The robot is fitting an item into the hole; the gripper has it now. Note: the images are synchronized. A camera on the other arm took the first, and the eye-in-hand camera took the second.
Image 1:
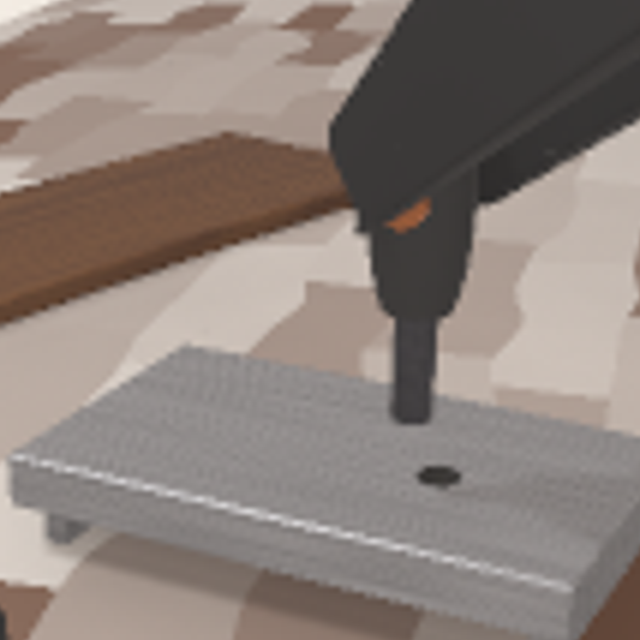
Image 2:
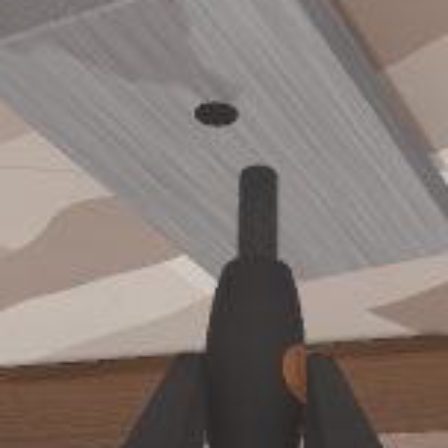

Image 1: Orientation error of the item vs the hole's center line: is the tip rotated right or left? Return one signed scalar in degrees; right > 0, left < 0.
-1
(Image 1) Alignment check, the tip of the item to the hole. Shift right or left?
Right
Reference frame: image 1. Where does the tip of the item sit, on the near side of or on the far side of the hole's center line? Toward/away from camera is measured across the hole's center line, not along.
Near side
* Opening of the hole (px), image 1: x=438, y=476
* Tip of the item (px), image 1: x=411, y=417
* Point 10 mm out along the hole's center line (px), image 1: x=442, y=392
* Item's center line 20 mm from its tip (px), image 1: x=420, y=237
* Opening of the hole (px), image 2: x=216, y=114
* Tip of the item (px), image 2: x=258, y=175
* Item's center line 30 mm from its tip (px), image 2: x=254, y=421
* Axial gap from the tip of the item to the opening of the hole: 8.8 mm
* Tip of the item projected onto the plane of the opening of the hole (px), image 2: x=259, y=110
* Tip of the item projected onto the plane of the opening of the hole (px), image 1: x=408, y=491
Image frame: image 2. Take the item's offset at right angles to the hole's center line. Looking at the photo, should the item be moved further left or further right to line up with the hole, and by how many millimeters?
Further left, 5.2 mm
